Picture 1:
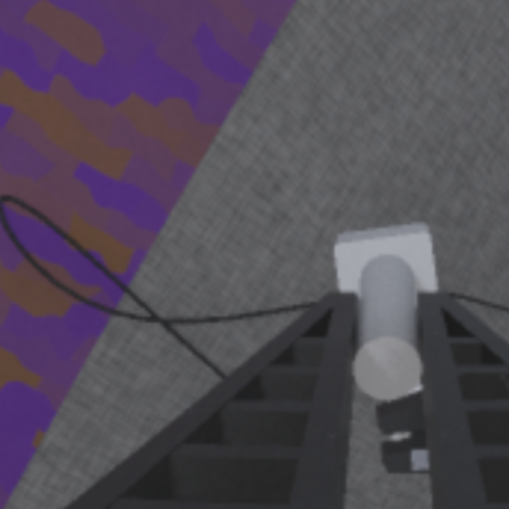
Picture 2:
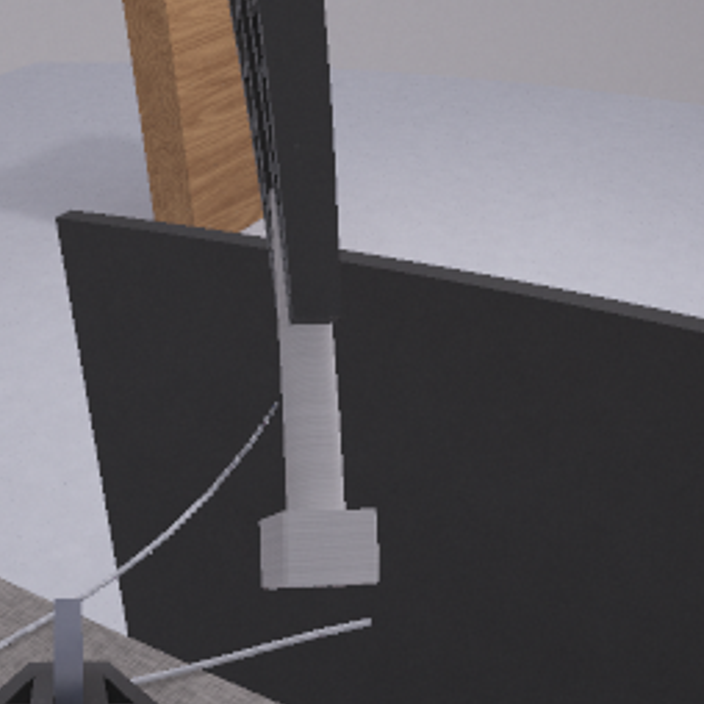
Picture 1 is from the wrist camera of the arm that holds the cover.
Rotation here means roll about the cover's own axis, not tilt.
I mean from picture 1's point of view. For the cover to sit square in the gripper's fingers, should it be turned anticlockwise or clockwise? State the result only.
clockwise

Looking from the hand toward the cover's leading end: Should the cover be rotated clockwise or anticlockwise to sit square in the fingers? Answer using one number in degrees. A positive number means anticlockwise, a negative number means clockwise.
-7

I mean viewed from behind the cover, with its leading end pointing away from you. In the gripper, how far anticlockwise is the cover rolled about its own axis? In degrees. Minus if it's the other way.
7
